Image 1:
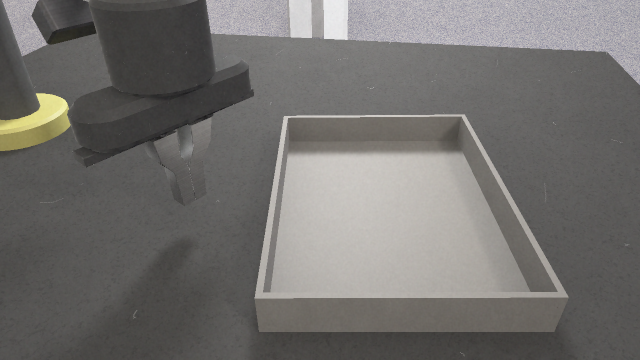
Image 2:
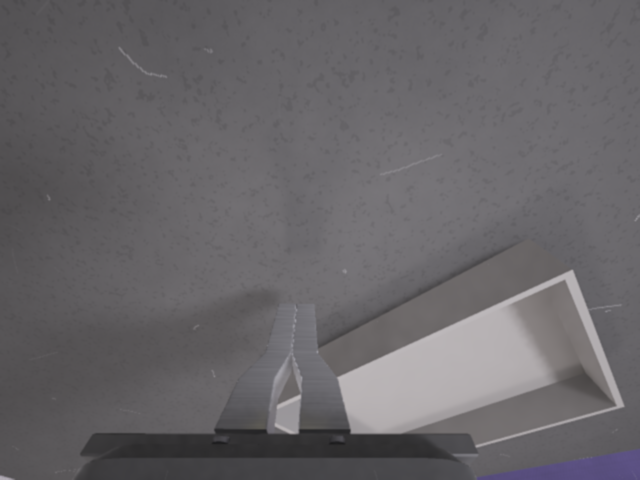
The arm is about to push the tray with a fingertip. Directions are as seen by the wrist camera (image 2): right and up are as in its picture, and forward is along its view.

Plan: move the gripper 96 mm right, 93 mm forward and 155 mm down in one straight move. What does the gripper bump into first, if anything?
The tray
